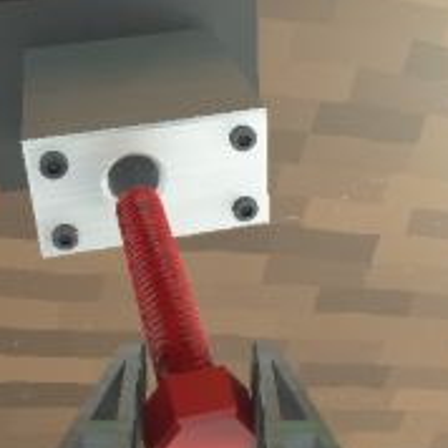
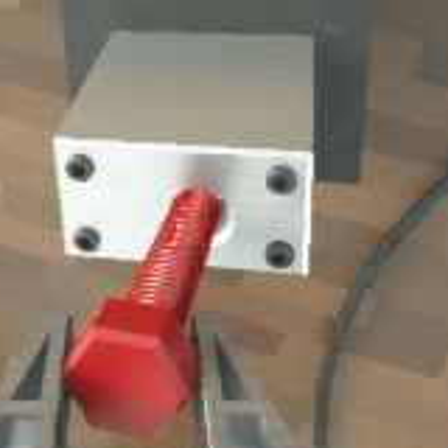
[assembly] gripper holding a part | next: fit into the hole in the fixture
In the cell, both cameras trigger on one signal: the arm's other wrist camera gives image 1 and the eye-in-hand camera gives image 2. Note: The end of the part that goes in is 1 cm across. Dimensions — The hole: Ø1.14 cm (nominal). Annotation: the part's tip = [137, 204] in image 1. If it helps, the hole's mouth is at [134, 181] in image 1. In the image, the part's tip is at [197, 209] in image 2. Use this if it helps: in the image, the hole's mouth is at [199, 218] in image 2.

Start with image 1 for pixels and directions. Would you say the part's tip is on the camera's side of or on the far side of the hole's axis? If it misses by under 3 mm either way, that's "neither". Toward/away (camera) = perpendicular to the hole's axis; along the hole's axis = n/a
Far side
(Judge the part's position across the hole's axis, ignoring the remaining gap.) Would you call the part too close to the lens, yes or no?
No
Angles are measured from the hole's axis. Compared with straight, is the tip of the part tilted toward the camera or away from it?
The tip is tilted 10° toward the camera.
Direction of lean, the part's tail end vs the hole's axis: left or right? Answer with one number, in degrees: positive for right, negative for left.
1
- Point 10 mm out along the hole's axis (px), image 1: [140, 206]
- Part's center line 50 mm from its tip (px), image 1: [197, 414]
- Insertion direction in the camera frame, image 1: [-0.20, -0.42, 0.88]
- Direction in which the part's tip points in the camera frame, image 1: [-0.25, -0.57, 0.78]
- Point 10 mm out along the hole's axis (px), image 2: [193, 249]
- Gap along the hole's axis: 2.7 mm
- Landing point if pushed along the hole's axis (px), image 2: [199, 201]
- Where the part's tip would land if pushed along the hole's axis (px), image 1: [136, 197]
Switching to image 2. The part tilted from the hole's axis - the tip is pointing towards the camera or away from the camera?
Away
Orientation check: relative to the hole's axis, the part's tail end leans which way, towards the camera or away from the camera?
Towards
